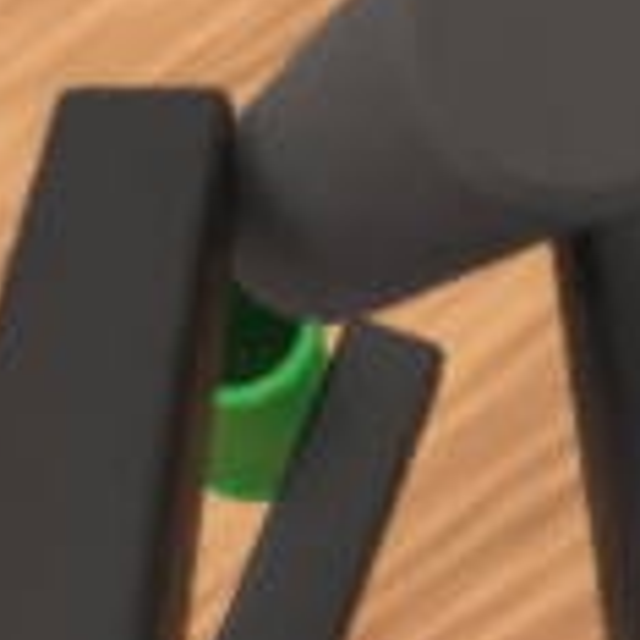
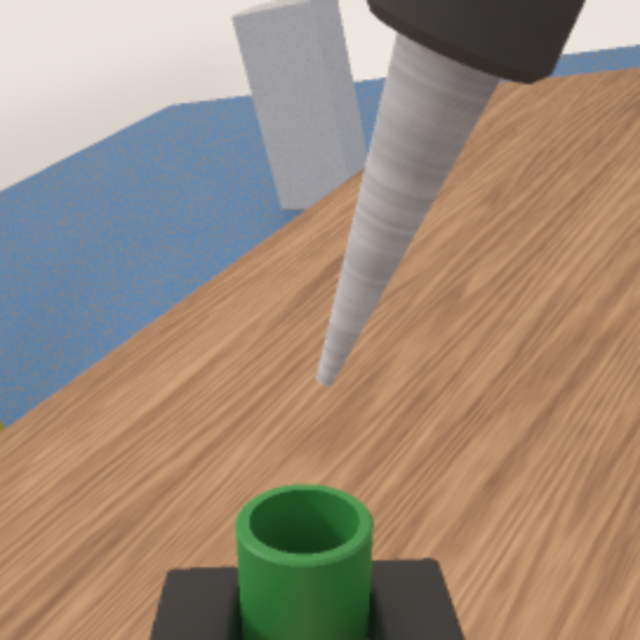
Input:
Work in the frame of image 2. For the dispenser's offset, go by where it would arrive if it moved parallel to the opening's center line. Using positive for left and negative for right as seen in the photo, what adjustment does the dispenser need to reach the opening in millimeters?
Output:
+2 mm
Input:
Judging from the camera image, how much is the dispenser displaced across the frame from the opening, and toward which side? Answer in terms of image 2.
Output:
2 mm toward the right
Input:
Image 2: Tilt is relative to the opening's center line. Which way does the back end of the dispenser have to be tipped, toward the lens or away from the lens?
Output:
Away from the lens
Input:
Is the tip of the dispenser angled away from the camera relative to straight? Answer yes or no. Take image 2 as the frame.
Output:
yes
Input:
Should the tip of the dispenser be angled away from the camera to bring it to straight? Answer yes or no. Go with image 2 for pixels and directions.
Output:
no
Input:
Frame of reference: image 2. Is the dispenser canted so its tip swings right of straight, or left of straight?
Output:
Left
